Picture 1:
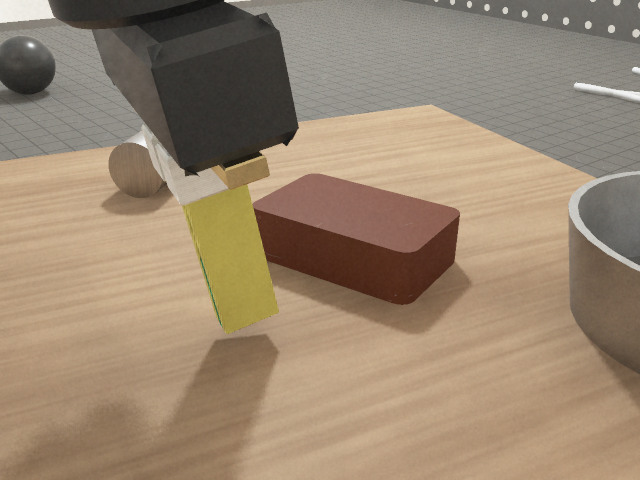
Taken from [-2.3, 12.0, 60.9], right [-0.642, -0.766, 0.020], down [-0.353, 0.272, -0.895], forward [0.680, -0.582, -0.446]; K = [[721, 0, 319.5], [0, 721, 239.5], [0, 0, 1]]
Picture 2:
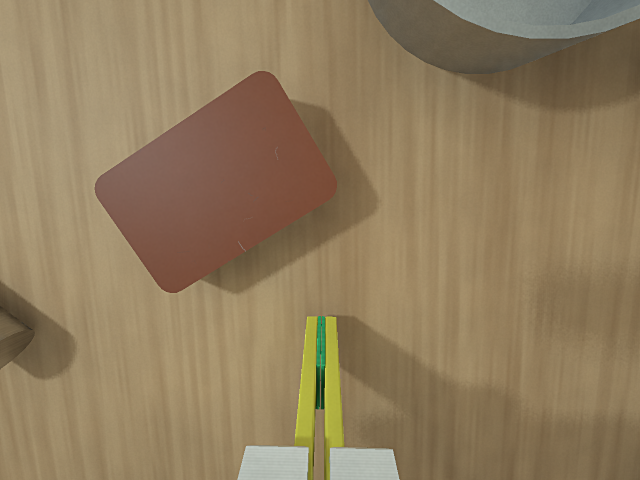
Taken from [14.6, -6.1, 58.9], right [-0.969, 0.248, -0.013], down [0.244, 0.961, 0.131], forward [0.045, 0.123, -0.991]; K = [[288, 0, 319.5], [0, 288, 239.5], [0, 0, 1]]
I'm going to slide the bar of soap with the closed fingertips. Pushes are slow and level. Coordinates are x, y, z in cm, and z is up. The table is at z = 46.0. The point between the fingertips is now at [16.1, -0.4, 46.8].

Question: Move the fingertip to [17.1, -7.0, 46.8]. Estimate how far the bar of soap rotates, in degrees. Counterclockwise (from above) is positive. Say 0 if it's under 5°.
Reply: 22
